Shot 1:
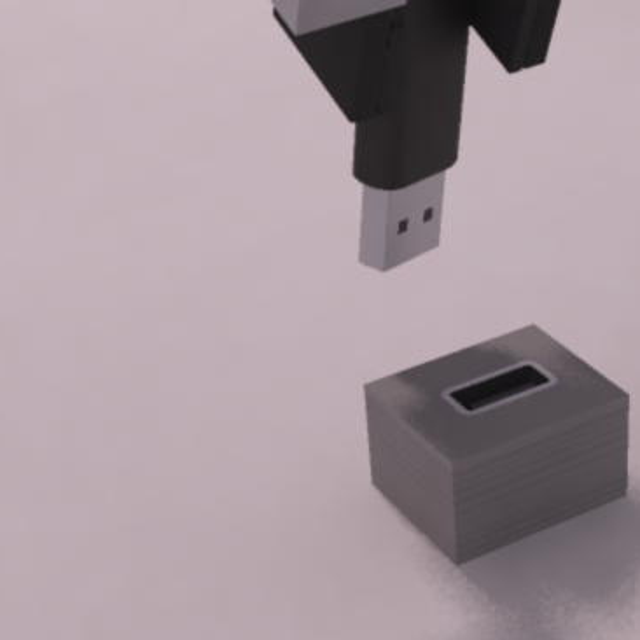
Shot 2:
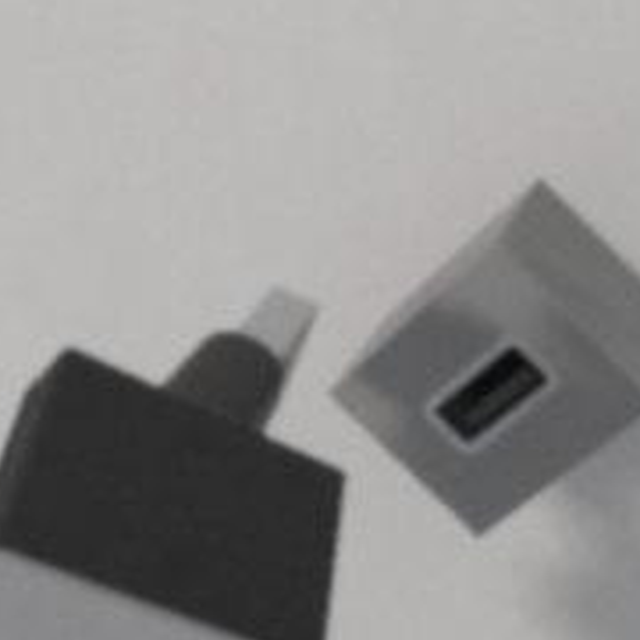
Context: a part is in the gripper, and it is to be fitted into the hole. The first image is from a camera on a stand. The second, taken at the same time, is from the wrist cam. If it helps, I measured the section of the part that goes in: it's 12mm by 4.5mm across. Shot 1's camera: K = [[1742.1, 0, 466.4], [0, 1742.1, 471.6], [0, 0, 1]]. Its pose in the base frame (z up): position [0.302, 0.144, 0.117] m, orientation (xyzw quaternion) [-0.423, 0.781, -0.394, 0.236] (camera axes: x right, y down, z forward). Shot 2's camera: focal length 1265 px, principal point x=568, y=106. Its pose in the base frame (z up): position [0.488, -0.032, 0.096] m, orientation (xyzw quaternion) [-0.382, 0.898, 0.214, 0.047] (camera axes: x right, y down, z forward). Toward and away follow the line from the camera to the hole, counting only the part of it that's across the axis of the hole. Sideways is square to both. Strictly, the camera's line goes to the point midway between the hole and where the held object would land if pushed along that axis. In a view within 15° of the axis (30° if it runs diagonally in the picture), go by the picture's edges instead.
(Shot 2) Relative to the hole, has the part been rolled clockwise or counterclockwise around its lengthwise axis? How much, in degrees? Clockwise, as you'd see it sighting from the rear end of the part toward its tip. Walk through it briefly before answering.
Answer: Across its tip, its midline runs from x=253, y=337 to x=299, y=358
Matched to the hole, that would run from x=258, y=331 to x=294, y=365
So it's rolled about 21° counterclockwise
So: 21° counterclockwise
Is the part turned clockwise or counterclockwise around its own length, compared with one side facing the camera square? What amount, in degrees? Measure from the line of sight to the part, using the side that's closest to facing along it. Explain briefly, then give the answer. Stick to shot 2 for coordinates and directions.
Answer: Across its tip, its midline runs from x=253, y=337 to x=299, y=358
Square to the camera, that would run from x=256, y=333 to x=296, y=363
So it's rolled about 14° counterclockwise
So: 14° counterclockwise
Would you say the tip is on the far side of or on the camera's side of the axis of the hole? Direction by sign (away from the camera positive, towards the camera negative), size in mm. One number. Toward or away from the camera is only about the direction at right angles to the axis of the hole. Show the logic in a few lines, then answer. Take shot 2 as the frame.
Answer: Shot 2: tip at x=276, y=348, hole at x=490, y=395
Shot 1: tip at x=399, y=254, hole at x=499, y=387
Let g be the gap along the axis, d the offset away from shot 2's camera, and s the offset to the right in shot 2
s ≈ -19.0 mm
In shot 2 it looks 5.6 mm out along the axis: 0.62 g + 0.78 d + 0.09 s = 5.6
In shot 1 it looks 17.9 mm out along the axis: 0.84 g - 0.37 d - 0.39 s = 17.9
Solving: g = 12.3 mm, d = -0.4 mm
So: -0.4
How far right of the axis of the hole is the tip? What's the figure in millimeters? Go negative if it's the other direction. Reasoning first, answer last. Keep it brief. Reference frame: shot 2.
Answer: Tip at x=276, y=348, hole at x=490, y=395
Gap along the axis ≈ 12.4 mm
Pushed straight in, it lands at x=333, y=283
Its miss has a component of 192.5 px left
Scale that way ≈ 10.14 px/mm
Offset = 192.5 / 10.14 = 19.0 mm
So: -19.0
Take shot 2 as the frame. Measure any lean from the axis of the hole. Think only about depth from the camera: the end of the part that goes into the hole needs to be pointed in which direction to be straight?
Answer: Toward the camera
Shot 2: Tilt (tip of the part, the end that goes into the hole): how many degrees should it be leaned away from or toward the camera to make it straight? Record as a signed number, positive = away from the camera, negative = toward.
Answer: -7°
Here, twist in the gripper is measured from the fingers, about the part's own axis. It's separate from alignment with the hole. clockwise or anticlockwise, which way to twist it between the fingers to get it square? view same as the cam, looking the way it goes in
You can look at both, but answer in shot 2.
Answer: clockwise
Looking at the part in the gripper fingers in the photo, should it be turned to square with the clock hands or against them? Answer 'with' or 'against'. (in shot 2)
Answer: with
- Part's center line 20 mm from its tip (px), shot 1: x=409, y=110
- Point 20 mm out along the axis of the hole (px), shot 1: x=495, y=250
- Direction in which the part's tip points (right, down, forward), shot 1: [-0.09, 0.84, 0.53]
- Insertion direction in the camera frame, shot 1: [0.03, 0.82, 0.58]
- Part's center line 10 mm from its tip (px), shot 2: x=232, y=404
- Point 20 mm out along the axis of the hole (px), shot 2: x=417, y=527
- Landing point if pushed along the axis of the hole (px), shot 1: x=404, y=335
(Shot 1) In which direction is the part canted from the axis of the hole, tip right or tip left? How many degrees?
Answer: 7° left
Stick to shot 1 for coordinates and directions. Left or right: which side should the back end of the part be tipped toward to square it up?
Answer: Left
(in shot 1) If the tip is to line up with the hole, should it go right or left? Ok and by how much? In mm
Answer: 12.4 mm right
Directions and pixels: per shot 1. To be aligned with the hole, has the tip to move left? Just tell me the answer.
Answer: No
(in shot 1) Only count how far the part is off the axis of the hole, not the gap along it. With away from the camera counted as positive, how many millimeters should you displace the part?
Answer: -14.4 mm
